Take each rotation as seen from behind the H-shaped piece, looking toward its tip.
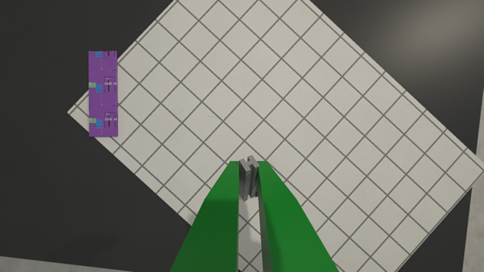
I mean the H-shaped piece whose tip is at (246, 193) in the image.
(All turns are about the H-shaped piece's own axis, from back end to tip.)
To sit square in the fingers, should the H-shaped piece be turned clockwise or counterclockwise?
Clockwise
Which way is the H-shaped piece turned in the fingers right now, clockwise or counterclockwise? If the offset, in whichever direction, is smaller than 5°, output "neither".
Counterclockwise
